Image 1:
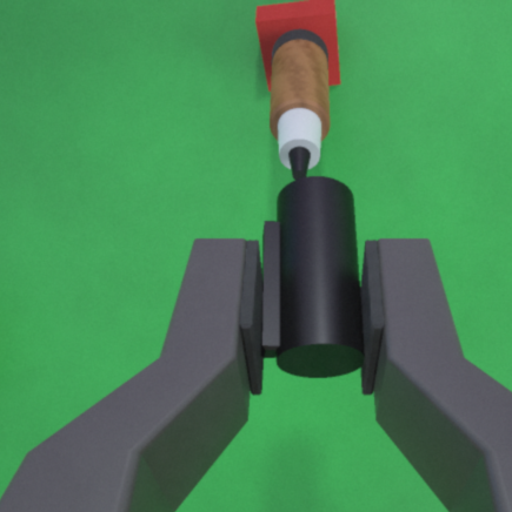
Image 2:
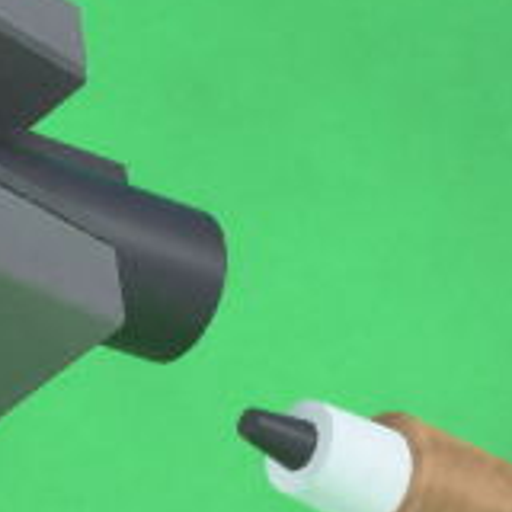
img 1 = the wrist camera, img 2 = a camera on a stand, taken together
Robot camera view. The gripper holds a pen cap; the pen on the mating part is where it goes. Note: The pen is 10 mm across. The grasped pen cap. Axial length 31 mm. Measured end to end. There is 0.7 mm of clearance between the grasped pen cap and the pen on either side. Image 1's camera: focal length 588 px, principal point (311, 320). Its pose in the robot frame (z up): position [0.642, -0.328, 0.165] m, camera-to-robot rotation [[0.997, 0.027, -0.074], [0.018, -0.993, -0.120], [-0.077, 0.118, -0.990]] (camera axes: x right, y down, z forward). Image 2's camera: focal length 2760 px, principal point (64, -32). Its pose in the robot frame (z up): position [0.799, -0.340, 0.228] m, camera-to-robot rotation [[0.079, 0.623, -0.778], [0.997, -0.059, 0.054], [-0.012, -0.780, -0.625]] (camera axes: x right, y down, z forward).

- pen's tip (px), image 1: (299, 175)
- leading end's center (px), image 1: (315, 200)
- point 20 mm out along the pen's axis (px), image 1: (299, 246)
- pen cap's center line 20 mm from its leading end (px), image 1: (318, 299)
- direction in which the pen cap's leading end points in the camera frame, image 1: [-0.02, -0.89, 0.45]
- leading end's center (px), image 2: (181, 287)
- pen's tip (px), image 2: (248, 422)
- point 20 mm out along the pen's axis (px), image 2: (83, 347)
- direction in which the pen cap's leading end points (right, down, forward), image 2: [0.83, 0.33, 0.45]
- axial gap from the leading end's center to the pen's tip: 20.9 mm
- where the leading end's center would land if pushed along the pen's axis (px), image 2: (355, 370)
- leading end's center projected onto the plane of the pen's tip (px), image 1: (314, 123)

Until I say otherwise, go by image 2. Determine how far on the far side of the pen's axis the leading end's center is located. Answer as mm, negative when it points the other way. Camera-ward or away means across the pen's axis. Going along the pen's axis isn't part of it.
-11.1

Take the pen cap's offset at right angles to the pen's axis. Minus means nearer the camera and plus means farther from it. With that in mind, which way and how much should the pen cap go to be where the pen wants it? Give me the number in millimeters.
+11.1 mm

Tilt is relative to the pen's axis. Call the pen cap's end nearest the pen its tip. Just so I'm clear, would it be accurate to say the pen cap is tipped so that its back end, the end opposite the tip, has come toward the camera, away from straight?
No

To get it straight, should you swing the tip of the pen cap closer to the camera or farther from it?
farther

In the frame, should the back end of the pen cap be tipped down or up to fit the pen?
up

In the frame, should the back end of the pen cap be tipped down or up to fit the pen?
up

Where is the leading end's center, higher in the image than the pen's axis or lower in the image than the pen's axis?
higher

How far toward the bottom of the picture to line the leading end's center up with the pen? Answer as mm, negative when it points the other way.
8.3
